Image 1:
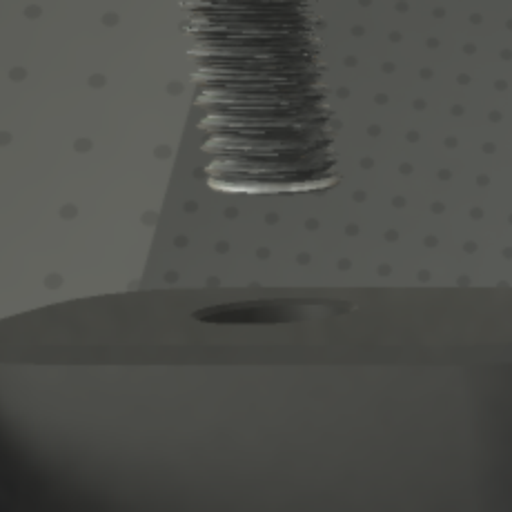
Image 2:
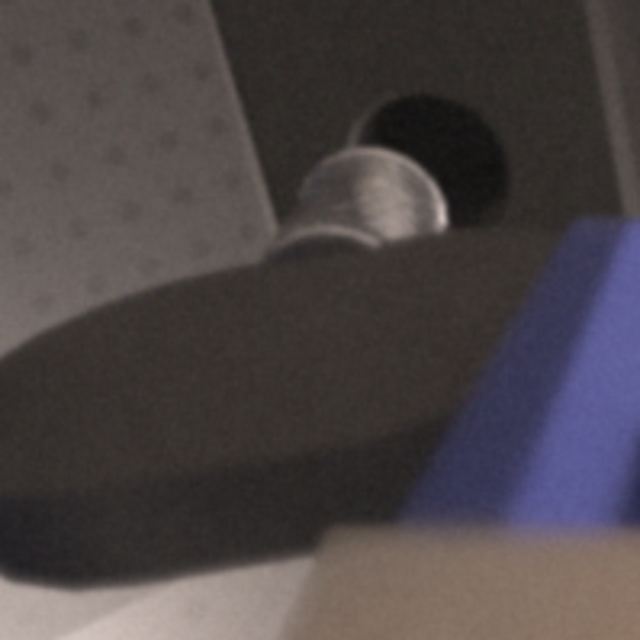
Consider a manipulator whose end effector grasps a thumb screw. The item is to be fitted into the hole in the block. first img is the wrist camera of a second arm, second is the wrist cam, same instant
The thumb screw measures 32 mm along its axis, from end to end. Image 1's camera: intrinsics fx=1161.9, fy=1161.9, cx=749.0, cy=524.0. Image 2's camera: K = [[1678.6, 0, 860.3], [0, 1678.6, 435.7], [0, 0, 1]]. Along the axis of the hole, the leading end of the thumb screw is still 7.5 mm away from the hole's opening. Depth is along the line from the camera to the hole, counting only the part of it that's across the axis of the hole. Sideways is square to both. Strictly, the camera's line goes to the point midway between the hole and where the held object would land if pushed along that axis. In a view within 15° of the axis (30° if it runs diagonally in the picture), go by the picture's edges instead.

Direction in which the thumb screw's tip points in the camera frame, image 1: [-0.02, 0.90, 0.43]
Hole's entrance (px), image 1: [275, 310]
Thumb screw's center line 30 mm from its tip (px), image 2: [247, 495]
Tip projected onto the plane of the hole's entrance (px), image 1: [293, 307]
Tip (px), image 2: [375, 212]
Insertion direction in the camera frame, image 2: [0.01, -0.52, 0.85]
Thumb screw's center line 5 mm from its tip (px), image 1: [264, 99]
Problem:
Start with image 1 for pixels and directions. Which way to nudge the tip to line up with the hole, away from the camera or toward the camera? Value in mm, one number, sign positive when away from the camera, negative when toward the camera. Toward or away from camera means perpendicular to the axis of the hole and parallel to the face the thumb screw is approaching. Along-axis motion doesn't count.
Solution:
-0.8
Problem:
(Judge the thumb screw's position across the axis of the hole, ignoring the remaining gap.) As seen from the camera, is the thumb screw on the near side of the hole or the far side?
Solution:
far
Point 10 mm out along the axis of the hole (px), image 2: [387, 240]
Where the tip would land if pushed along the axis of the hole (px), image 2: [407, 160]
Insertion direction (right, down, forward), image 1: [0.00, 0.94, 0.34]
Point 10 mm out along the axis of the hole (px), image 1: [252, 143]
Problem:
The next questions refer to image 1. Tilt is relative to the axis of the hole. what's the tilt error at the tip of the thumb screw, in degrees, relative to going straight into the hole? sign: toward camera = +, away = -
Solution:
-5°
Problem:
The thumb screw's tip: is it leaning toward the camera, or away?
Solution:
away
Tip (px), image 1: [277, 185]
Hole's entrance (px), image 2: [429, 169]
